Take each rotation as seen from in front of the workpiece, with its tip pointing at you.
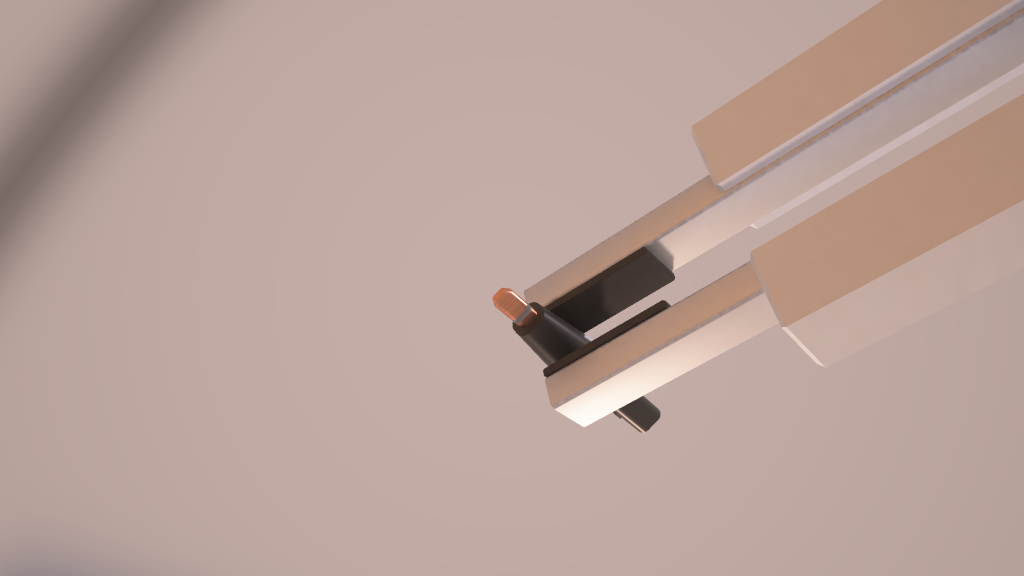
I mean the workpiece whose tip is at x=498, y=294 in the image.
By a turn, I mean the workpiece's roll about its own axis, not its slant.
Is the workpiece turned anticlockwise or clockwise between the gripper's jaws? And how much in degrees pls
anticlockwise, 23 degrees
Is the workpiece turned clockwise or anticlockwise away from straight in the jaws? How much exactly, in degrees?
anticlockwise, 23 degrees
